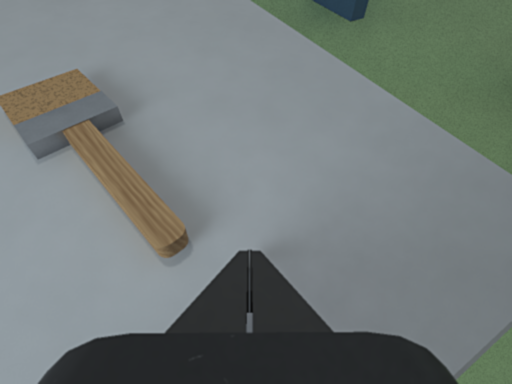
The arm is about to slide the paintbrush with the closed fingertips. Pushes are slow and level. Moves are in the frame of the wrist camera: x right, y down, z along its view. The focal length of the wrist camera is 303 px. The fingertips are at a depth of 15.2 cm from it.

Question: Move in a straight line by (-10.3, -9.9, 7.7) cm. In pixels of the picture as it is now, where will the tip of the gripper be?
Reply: (115, 104)

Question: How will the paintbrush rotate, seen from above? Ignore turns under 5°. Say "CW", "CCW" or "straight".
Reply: CCW
